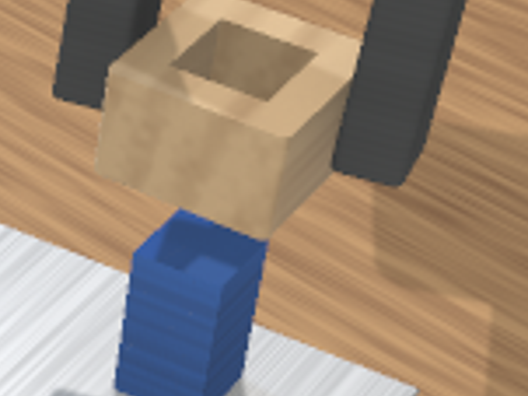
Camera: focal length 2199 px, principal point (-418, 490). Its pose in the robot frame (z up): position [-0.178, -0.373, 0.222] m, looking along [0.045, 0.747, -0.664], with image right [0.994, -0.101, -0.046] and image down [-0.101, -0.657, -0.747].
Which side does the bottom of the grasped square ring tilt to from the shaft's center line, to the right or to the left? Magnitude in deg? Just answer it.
1° left

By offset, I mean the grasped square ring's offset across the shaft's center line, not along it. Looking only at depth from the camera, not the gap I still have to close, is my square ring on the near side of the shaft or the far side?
It's on the far side.

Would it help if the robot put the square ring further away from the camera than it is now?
No

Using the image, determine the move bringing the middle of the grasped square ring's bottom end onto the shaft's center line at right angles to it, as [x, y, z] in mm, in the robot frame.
[-2.9, -4.0, 0.0]

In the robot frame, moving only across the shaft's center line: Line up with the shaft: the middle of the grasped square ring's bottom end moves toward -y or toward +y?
-y

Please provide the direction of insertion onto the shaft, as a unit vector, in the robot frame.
[0.00, 0.00, -1.00]
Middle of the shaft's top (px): (201, 246)
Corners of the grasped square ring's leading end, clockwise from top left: (89, 172), (185, 86), (356, 151), (264, 244)

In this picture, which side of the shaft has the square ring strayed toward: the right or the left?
It has strayed toward the right.

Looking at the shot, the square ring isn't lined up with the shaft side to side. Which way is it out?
Right
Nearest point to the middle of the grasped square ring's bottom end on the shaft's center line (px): (212, 178)
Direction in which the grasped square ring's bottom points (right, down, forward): [0.04, 0.72, 0.69]
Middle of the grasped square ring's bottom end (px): (223, 161)

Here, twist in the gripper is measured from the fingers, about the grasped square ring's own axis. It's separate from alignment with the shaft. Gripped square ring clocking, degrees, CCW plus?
-10°

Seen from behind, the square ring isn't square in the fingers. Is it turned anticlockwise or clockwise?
clockwise
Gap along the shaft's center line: 11.9 mm
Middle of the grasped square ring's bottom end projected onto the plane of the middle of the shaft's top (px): (211, 229)

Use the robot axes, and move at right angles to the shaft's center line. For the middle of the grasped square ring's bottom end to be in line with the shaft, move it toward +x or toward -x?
-x

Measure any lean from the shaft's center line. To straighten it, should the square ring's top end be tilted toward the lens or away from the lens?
Away from the lens, 2 degrees.
